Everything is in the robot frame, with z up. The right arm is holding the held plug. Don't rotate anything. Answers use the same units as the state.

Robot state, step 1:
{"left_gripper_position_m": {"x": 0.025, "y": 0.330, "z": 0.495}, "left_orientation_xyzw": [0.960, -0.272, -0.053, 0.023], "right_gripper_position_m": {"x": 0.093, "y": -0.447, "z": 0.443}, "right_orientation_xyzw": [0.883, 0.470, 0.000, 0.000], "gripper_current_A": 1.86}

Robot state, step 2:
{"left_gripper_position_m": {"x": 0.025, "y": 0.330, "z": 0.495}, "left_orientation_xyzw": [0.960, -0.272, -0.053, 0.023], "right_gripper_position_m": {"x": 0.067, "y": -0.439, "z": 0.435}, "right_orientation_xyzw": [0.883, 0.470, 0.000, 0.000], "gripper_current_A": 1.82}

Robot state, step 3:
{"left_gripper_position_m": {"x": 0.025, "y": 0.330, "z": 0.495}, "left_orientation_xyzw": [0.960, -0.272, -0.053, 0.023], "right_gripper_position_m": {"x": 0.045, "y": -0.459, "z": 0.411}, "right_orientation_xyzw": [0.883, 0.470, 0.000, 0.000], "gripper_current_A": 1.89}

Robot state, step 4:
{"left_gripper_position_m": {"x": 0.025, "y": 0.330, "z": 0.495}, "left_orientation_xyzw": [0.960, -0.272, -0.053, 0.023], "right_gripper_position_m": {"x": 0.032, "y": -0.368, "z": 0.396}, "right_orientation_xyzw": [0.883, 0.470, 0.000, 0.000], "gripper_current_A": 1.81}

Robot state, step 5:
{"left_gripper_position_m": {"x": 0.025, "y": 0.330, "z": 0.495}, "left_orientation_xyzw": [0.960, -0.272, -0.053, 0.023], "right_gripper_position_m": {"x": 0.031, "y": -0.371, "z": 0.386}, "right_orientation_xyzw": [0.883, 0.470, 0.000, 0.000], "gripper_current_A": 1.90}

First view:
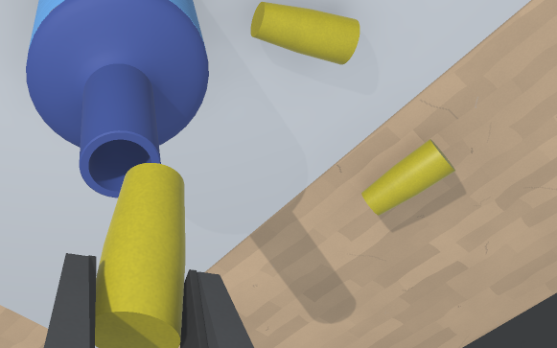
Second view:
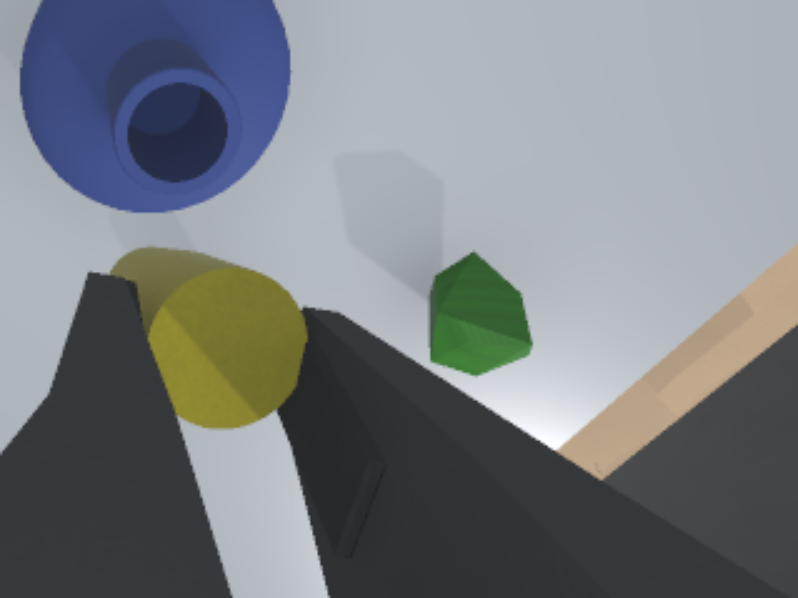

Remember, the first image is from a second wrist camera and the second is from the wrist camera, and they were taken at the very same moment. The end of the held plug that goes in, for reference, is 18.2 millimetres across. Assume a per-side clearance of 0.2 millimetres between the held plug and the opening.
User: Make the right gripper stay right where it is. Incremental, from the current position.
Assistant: {"x": 0.000, "y": 0.000, "z": 0.000}
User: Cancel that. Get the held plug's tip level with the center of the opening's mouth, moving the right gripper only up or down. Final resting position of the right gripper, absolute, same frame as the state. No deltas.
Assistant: {"x": 0.031, "y": -0.371, "z": 0.353}
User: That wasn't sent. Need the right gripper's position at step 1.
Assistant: {"x": 0.093, "y": -0.447, "z": 0.443}
